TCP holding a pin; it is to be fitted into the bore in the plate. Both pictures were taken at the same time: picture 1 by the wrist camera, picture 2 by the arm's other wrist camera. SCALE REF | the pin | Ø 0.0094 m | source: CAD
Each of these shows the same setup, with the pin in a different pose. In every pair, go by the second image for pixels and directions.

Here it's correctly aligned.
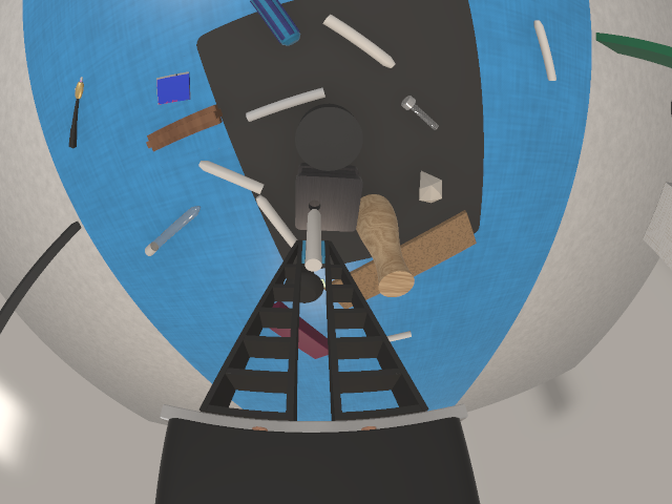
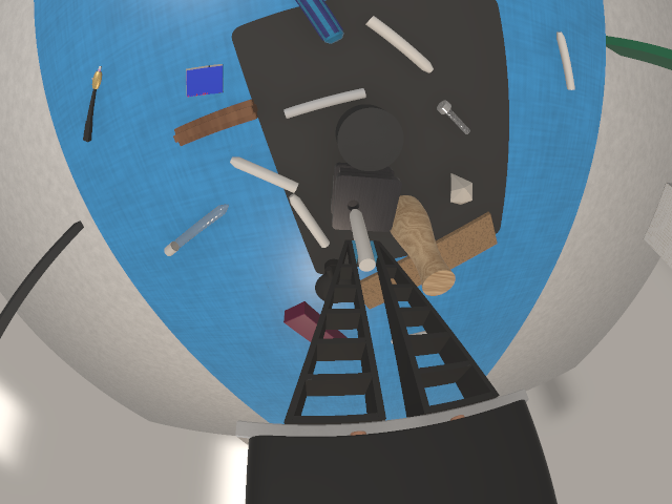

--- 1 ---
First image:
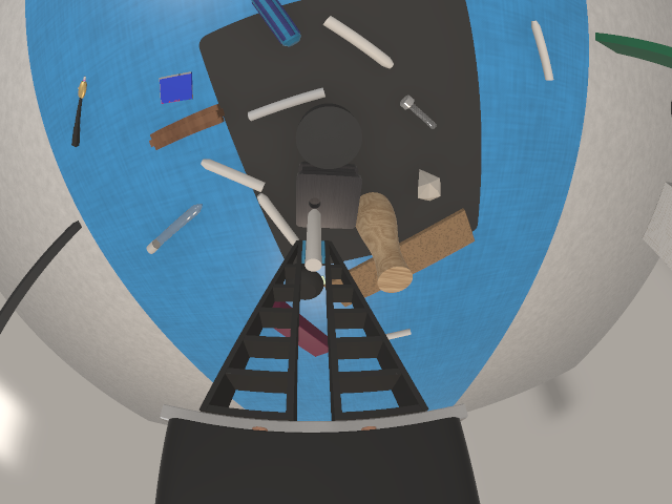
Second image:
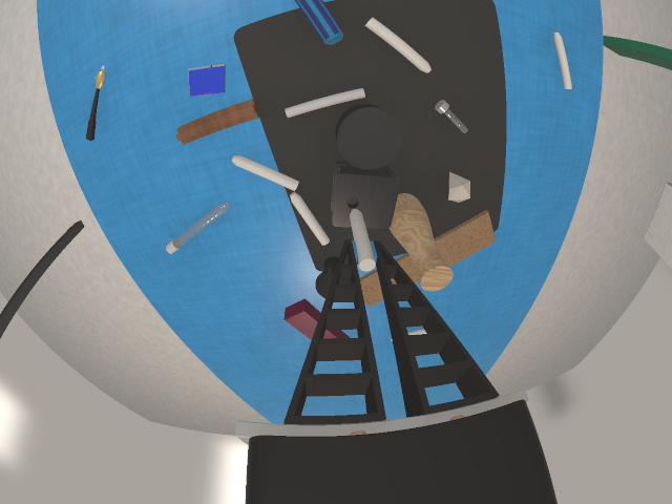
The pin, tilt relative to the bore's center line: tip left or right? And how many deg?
0°
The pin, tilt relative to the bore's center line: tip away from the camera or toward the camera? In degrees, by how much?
0°
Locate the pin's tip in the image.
(355, 211)
